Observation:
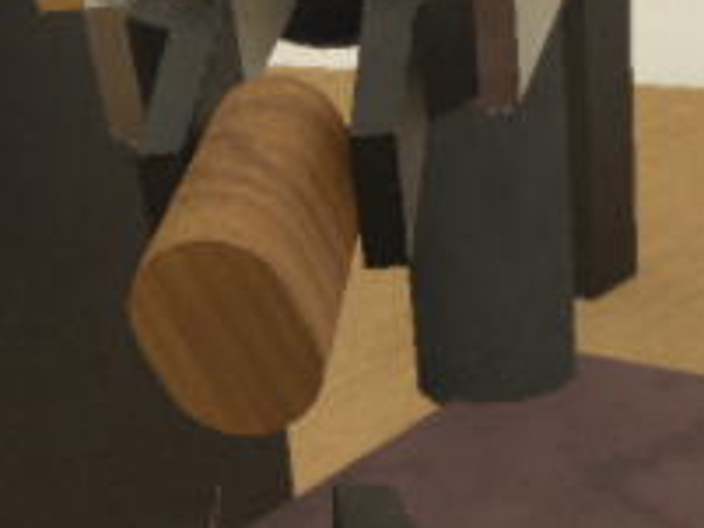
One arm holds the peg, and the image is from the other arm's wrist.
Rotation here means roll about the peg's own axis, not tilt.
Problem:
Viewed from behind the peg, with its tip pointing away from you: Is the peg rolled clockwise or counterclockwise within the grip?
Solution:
Clockwise
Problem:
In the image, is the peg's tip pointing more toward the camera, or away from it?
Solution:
Toward
